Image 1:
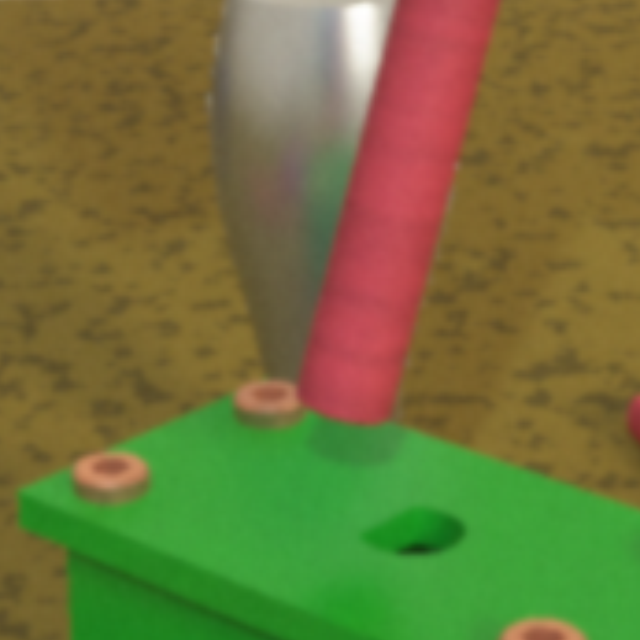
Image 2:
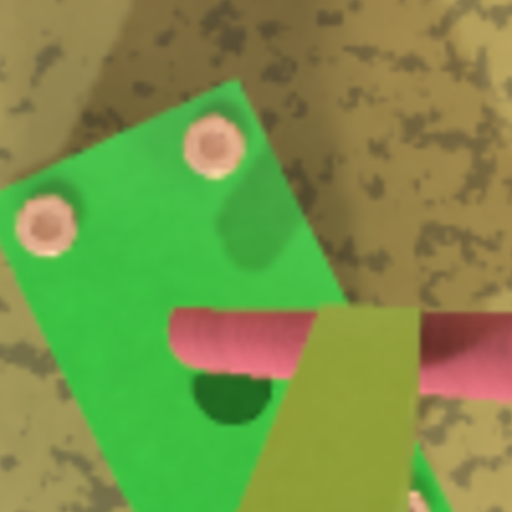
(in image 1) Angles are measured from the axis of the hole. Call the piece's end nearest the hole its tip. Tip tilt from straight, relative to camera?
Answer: 8° toward the camera.

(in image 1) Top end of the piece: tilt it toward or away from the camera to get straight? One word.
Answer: toward

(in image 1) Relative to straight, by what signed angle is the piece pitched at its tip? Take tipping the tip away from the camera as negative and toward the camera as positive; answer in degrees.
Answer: +8°

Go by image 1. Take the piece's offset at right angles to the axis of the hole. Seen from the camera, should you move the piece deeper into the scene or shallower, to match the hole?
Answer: Shallower

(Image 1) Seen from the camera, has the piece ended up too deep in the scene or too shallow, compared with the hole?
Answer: Too deep

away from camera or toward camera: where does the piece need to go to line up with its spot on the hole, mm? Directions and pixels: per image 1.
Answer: toward camera, 4.3 mm

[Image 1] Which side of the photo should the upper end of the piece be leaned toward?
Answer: The left.

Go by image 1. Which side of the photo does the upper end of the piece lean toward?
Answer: The right.

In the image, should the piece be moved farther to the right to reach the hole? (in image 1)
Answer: Yes
